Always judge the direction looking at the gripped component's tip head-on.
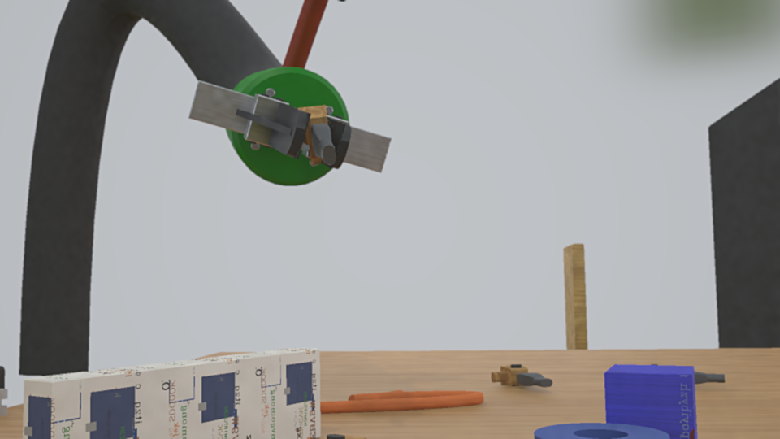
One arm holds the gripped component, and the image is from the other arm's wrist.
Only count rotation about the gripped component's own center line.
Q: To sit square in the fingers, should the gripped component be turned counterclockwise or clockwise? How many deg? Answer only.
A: Clockwise, 23°
